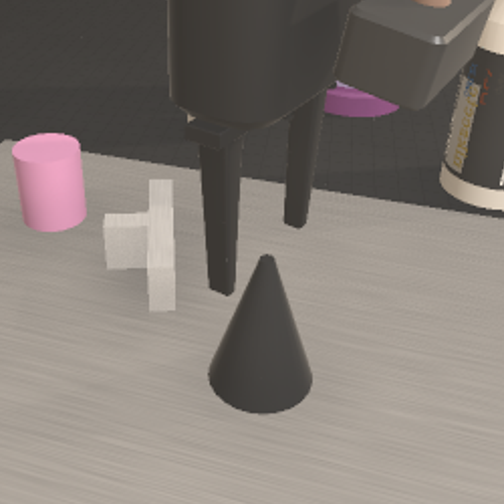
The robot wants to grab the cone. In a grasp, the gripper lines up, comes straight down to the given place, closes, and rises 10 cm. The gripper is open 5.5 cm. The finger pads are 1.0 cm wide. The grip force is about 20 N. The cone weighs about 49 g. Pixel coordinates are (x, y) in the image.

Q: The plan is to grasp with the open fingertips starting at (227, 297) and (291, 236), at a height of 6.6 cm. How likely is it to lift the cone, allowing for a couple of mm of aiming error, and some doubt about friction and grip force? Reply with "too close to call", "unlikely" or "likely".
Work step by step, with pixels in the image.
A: Way in: clear.
The fingers overlap it by 0.3 cm from their tips.
Width at the pads: 0.8 cm
Once gripped, the pads press on it about 20° from head-on.
Weight: about 49 g
Center of mass: (262, 343), 0.1 cm horizontally from the middle of where it's gripped
The pads can hold that.
Answer: likely
